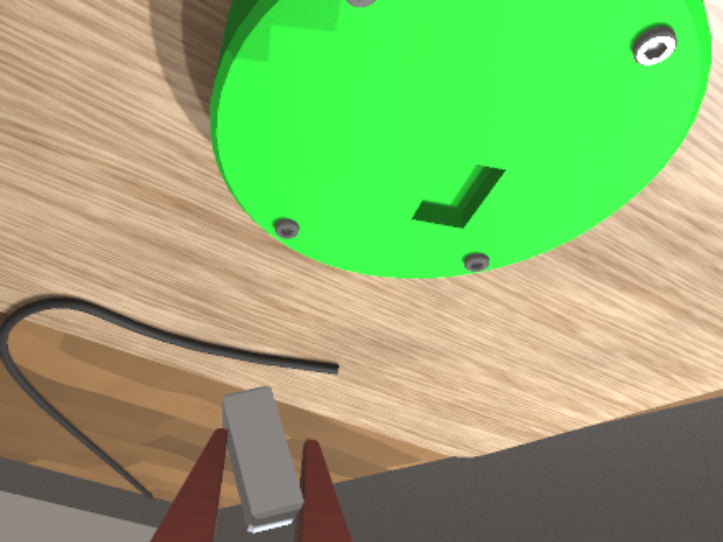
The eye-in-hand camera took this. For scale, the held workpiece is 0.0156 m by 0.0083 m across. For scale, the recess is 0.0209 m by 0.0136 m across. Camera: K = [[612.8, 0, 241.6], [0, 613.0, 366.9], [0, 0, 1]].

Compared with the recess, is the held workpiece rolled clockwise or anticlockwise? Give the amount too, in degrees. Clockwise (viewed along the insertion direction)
Anticlockwise, 5 degrees
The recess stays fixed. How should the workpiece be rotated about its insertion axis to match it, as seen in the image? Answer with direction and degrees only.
clockwise 5 degrees
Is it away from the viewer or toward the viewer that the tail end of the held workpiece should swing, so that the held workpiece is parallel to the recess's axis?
Toward
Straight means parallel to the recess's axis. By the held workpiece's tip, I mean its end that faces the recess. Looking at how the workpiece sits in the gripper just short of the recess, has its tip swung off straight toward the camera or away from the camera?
Its tip has swung 6° toward the camera.
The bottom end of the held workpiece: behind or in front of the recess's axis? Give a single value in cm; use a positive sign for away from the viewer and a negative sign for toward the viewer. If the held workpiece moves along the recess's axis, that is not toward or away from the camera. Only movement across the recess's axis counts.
-1.81
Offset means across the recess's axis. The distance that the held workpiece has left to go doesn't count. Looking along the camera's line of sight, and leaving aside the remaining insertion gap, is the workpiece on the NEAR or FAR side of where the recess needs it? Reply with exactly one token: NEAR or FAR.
NEAR
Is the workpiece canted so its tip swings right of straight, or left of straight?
Left
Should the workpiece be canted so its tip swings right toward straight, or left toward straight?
Right
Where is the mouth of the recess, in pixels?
[455, 196]
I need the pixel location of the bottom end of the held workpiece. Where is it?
[244, 404]
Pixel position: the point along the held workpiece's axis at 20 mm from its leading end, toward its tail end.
[273, 515]
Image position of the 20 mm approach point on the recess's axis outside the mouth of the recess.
[458, 266]
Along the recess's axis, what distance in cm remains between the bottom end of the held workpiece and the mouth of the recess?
6.30 cm
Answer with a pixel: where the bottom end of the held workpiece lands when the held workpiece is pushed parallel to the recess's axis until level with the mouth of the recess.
[276, 142]
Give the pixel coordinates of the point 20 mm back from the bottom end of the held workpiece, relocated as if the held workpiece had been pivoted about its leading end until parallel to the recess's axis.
[229, 517]
